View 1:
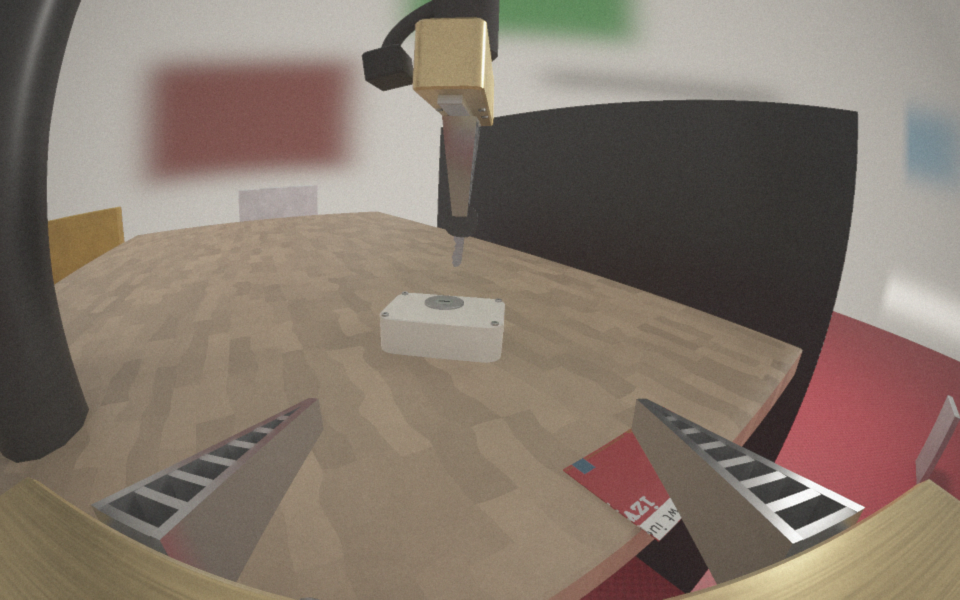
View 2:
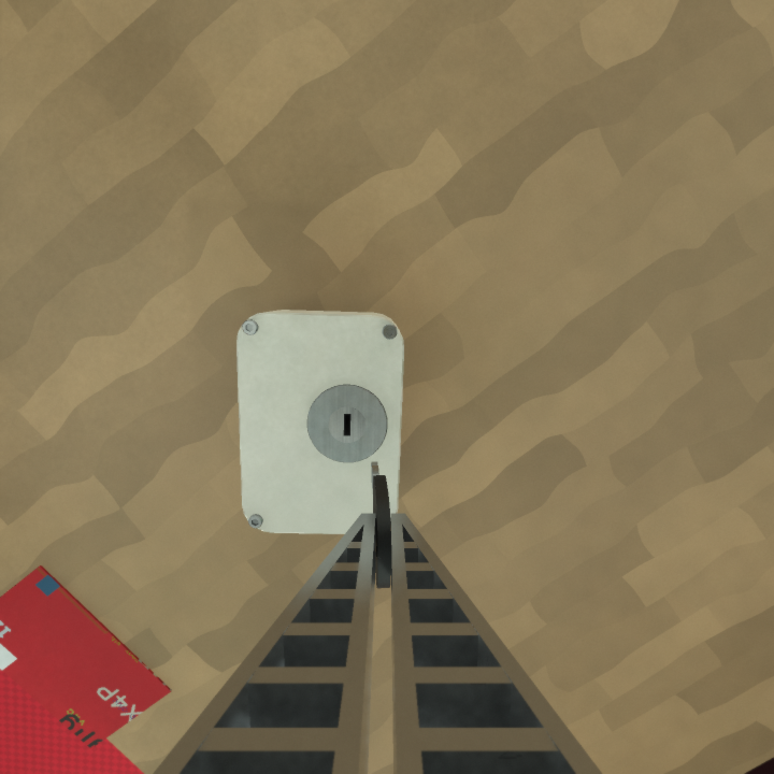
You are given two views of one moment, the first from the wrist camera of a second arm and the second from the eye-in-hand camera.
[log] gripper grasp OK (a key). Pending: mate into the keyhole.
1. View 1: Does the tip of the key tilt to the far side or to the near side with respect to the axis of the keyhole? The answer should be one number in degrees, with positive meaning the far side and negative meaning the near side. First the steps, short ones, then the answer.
If it were straight, the key would be seen about 77° from end-on
It's seen about 80° from end-on
Its tail end leans 80 - 77 = 3° to the far side, so its tip points to the near side
So: -3
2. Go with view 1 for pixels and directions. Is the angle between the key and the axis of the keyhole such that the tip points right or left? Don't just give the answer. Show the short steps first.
Tip at (455, 266)
30 mm back along its center line: (460, 227)
If it were straight, that would be at (456, 227)
The difference has a component of 3.5 px right
At about 1.36 px/mm, that's 3.5 / 1.36 = 2.6 mm
Its tail end leans asin(2.6 / 30) = 5° that way, so its tip points left
So: Left
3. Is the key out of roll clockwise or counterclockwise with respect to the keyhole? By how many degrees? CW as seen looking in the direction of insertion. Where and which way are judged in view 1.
Counterclockwise, 2°
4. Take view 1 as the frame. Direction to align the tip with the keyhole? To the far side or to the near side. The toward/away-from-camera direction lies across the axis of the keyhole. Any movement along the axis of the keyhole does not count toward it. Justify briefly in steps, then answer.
View 1: tip at (455, 266), keyhole at (444, 301)
View 2: tip at (374, 466), keyhole at (347, 424)
Let g be the gap along the axis, d the offset away from view 1's camera, and s the offset to the right in view 1
s ≈ 7.8 mm
In view 1 it looks 25.9 mm out along the axis: 0.95 g + 0.32 d = 25.9
In view 2 it looks 11.5 mm across the axis (right is positive): 0.93 d + 0.38 s = 11.5
Solving: g = 24.2 mm, d = 9.2 mm
So: Near side
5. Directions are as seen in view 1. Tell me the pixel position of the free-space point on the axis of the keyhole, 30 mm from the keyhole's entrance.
(445, 261)
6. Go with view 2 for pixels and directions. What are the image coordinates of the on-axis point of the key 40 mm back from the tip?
(382, 542)
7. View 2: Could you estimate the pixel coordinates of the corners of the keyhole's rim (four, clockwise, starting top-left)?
(343, 413), (350, 414), (350, 436), (343, 435)
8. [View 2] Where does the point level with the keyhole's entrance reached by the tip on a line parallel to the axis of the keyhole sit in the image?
(375, 441)
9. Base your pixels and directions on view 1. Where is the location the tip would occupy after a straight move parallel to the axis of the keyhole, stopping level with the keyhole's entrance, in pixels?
(454, 297)
